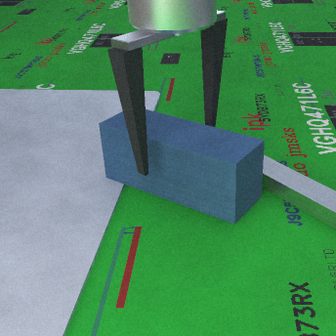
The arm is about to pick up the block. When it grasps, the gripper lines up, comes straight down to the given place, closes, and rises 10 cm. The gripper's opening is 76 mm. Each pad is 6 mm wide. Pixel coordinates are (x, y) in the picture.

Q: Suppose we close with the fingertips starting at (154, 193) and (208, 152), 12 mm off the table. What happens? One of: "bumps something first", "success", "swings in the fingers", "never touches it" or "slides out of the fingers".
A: success
